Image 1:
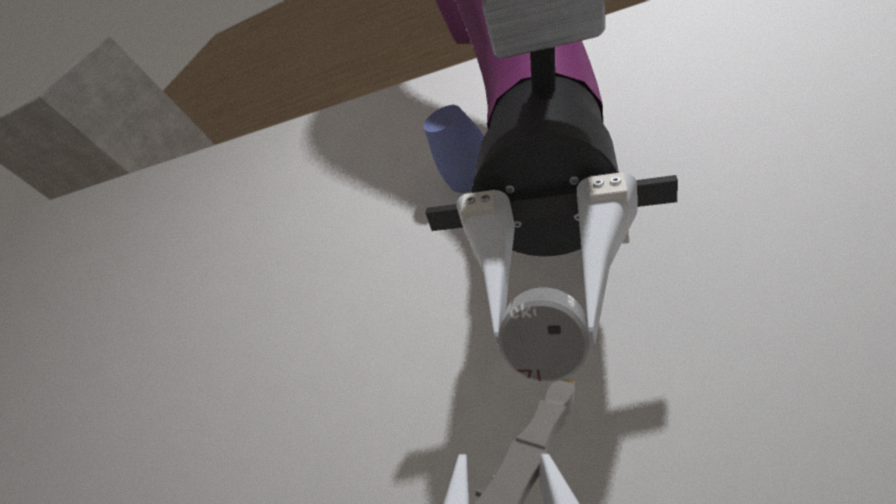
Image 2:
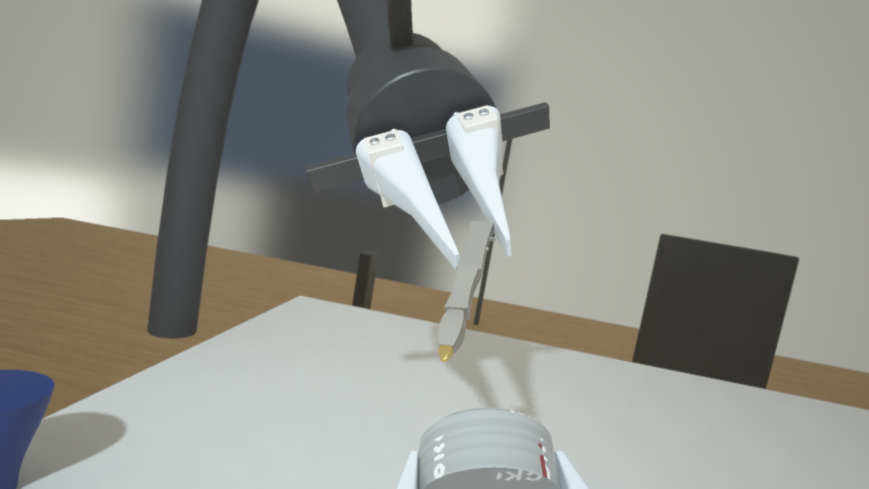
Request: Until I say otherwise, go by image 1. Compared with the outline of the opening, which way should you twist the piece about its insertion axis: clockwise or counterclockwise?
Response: Twist it counterclockwise.
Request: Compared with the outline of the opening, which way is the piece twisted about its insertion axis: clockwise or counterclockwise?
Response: It's twisted clockwise.
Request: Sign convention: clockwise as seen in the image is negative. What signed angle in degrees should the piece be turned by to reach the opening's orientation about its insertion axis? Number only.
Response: 9.1
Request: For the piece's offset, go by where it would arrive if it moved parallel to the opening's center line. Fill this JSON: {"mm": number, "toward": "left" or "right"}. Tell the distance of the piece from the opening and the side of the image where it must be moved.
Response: {"mm": 7, "toward": "left"}
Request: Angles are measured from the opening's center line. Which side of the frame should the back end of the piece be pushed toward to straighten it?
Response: Right
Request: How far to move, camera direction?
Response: 6 mm toward the camera.
